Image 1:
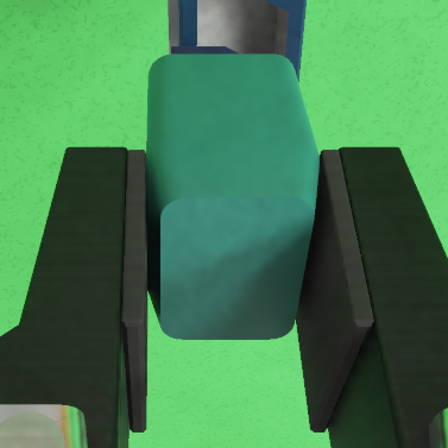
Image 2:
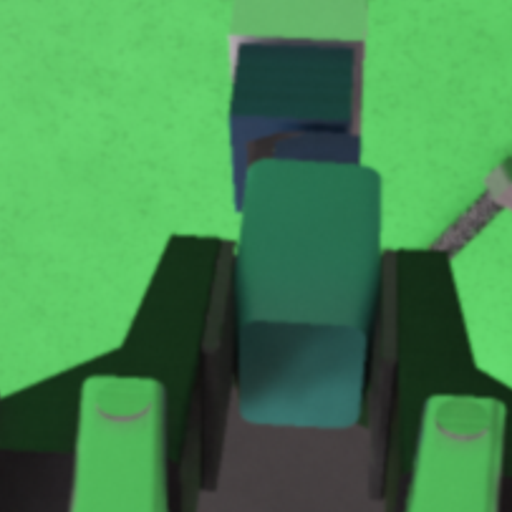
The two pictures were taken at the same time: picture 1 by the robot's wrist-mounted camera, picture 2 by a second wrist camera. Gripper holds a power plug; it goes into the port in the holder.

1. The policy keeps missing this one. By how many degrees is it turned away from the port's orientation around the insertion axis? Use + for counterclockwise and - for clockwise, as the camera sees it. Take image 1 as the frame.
-2°
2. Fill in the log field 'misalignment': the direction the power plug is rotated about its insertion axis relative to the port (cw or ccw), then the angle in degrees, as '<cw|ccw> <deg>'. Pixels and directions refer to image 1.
cw 2
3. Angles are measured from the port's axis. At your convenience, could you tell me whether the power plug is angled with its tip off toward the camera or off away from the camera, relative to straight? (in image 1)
Toward
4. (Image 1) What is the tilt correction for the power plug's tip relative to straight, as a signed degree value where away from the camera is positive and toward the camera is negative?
+5°
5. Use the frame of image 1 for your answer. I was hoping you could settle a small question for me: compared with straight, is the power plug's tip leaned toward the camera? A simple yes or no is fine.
Yes
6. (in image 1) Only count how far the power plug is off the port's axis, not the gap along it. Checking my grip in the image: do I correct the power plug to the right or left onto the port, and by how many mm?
Right, 4 mm
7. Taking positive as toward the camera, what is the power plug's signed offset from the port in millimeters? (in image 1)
-3 mm
